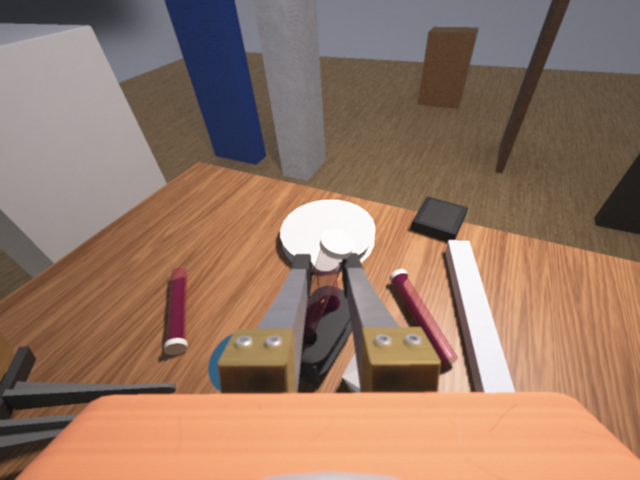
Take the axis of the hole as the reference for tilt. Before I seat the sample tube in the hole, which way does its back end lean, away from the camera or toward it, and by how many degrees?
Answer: Toward the camera, by 4 degrees.
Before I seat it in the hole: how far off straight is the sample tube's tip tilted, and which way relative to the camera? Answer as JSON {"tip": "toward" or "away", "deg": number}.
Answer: {"tip": "away", "deg": 4}
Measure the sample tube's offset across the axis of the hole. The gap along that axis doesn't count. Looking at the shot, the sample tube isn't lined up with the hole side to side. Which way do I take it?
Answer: Left
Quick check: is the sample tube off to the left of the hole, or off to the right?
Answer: It's off to the right.
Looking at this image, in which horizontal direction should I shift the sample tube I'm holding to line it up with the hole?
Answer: To the left.
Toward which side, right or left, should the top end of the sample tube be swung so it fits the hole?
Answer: left
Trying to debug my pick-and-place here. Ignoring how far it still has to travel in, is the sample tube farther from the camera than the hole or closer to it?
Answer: Farther
